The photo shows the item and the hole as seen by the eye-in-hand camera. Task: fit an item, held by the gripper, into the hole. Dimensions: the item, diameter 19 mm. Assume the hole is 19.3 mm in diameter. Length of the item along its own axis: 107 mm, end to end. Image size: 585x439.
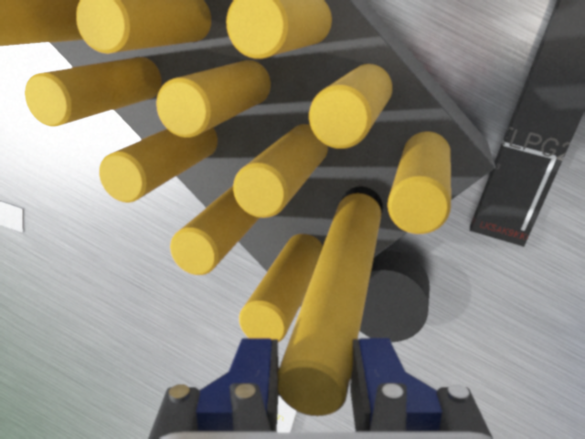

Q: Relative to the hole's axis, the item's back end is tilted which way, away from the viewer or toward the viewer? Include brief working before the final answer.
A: Tip at (359, 212)
50 mm back along its center line: (342, 273)
If it were straight, that would be at (337, 262)
The difference has a component of 8.2 px away from the viewer
At about 2.52 px/mm, that's 8.2 / 2.52 = 3.3 mm
Its back end leans asin(3.3 / 50) = 4° that way, so its tip points toward the viewer
Answer: away
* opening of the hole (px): (361, 206)
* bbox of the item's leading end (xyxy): [340, 195, 378, 229]
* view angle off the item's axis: 26°
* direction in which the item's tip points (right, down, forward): [0.22, -0.44, 0.87]
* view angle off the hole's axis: 22°
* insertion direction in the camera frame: [0.26, -0.37, 0.90]
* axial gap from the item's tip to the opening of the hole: 7.3 mm
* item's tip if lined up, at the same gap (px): (359, 212)
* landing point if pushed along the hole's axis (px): (361, 206)
